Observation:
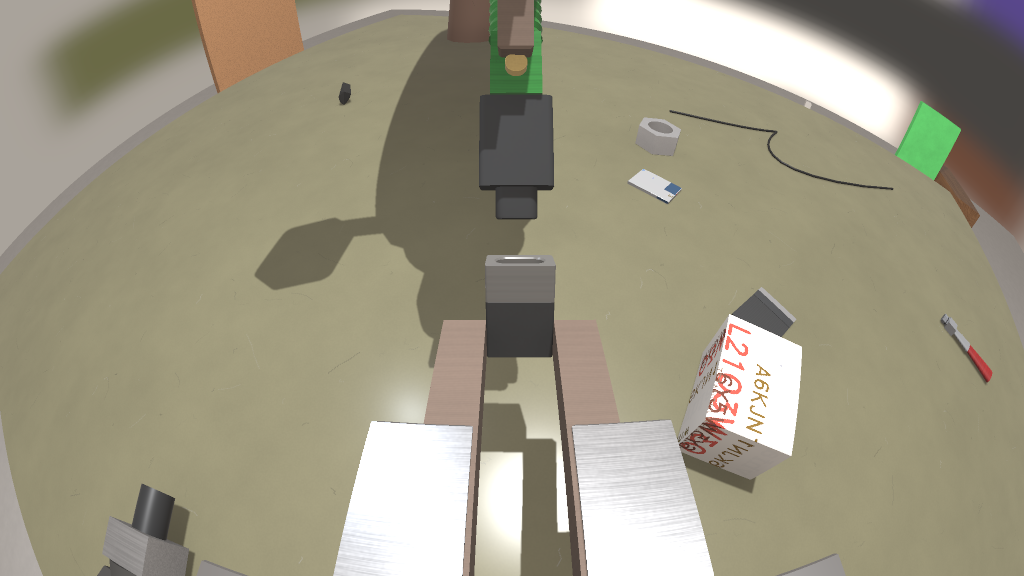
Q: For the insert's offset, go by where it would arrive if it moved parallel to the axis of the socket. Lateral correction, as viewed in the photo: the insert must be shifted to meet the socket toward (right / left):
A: Right
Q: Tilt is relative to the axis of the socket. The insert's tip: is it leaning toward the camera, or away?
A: toward
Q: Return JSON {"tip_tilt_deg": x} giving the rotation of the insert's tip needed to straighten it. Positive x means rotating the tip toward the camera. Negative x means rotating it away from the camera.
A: {"tip_tilt_deg": -14}
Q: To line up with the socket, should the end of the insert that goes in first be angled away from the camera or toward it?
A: away
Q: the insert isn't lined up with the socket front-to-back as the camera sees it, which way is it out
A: back, away from the camera
